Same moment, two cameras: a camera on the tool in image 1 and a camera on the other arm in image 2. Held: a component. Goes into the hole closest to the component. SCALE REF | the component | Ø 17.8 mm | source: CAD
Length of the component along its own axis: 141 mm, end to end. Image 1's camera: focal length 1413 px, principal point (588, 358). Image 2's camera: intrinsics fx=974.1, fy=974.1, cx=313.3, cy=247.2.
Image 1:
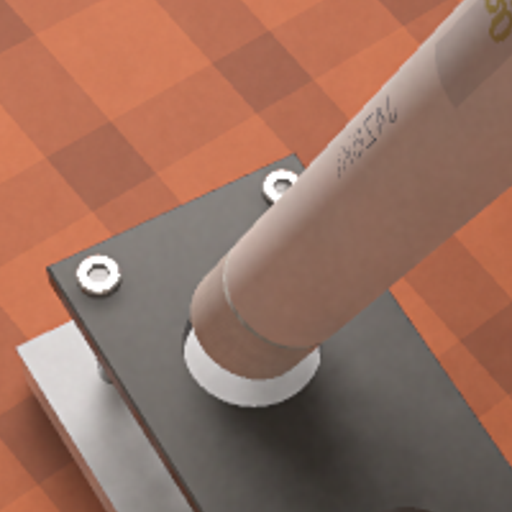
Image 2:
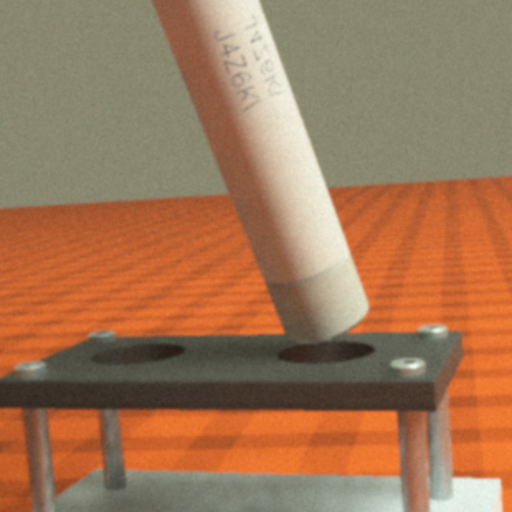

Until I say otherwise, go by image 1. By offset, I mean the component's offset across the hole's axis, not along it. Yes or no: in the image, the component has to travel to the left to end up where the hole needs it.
No
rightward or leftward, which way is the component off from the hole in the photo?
leftward
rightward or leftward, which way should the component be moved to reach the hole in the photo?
rightward
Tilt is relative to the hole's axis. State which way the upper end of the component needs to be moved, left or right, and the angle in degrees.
Left, 20.9 degrees
